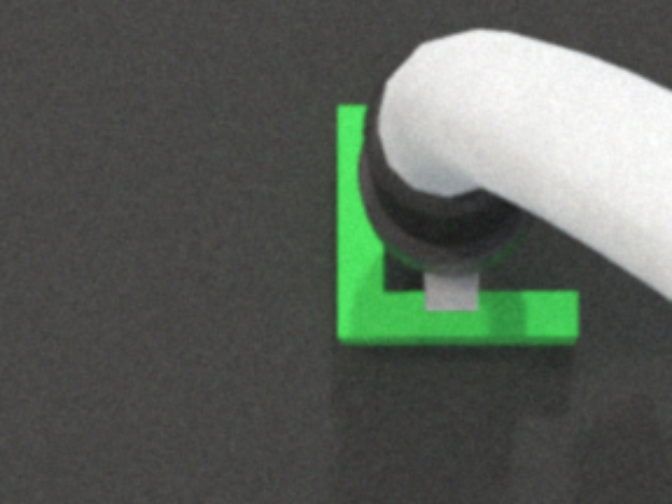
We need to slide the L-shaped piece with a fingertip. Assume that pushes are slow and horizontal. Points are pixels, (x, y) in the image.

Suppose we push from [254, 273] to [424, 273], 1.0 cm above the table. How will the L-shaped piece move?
It slides along with almost no turn.
